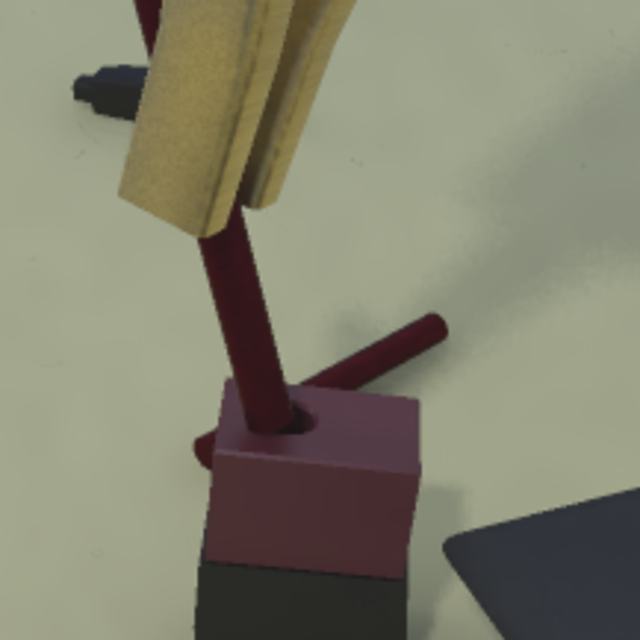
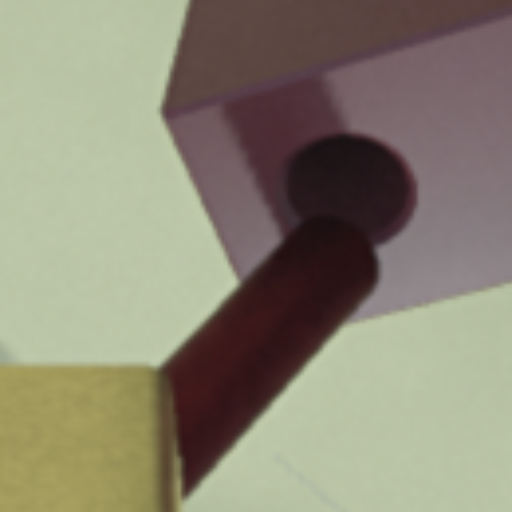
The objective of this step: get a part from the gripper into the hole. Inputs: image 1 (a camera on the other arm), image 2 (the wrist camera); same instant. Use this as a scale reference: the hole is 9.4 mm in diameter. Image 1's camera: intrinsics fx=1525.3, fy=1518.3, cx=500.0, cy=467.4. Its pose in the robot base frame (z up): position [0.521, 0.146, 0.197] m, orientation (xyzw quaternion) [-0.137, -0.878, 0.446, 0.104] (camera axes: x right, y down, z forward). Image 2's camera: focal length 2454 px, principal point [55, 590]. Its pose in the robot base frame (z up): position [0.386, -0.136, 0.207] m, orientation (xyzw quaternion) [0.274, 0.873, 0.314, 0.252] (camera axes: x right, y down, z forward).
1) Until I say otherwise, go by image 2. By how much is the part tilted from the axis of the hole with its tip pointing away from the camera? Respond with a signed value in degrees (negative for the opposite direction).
1
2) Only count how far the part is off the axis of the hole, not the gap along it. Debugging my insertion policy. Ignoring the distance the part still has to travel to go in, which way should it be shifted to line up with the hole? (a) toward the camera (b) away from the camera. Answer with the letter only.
a
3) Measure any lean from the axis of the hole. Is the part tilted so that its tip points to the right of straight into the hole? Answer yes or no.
yes
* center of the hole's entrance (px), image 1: [287, 416]
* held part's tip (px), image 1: [270, 422]
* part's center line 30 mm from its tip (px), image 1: [226, 251]
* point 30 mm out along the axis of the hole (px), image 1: [304, 260]
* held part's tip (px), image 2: [333, 260]
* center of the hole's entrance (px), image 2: [346, 192]
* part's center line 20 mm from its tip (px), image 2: [211, 391]
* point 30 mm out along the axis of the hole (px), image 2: [309, 437]
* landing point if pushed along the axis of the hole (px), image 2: [335, 248]
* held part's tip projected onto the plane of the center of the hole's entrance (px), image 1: [270, 430]
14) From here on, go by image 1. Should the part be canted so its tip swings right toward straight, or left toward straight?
Left
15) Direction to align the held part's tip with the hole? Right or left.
right
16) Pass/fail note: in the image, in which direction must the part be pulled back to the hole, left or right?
Right
